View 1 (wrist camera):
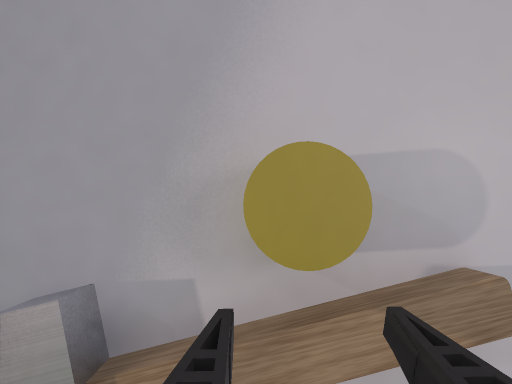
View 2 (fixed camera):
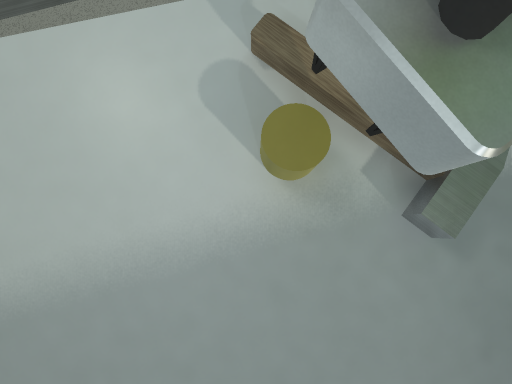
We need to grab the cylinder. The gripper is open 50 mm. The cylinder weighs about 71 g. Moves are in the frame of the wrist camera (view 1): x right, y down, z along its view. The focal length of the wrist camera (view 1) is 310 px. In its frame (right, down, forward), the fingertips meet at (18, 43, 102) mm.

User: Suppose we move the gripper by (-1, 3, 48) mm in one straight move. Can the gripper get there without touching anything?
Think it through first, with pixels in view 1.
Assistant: Path of the gripper's tip: (309, 321) to (289, 287)
Height above the table: 54 mm to 6 mm
After 33 mm, a finger hits the hammer at (365, 310).
Answer: No
